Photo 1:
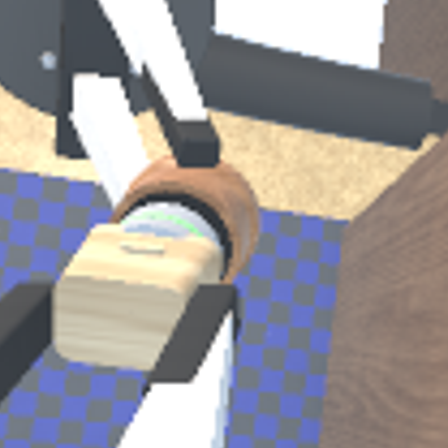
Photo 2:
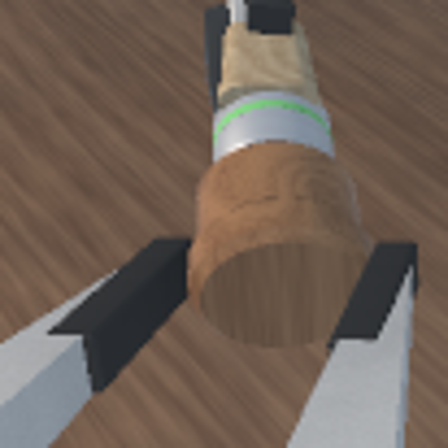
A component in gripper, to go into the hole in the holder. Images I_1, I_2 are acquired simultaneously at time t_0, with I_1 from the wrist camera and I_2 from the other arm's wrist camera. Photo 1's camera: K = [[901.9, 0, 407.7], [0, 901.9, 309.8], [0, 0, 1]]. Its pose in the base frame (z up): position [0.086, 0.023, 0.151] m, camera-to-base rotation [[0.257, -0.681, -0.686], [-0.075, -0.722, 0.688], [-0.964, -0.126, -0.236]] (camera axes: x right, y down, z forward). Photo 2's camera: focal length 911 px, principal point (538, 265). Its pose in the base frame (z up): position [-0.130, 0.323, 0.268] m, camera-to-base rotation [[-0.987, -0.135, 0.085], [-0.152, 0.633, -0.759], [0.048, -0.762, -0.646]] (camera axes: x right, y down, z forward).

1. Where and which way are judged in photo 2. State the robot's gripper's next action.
It's lined up and straight, so push it straight in.
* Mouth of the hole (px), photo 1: (174, 246)
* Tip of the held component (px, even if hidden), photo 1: (169, 254)
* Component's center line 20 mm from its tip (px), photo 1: (147, 285)
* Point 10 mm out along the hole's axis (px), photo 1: (164, 261)
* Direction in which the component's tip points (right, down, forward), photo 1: [-0.02, -0.38, 0.92]
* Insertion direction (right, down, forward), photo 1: [-0.03, -0.37, 0.93]
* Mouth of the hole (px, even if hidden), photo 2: (278, 199)
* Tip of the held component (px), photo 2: (276, 182)
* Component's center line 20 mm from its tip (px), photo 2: (272, 120)
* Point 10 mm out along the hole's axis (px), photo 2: (275, 166)
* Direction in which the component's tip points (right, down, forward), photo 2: [0.23, 0.74, -0.63]
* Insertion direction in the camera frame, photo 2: [0.24, 0.74, -0.63]
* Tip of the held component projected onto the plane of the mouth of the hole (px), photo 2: (278, 199)
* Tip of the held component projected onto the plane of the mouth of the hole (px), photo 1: (173, 247)
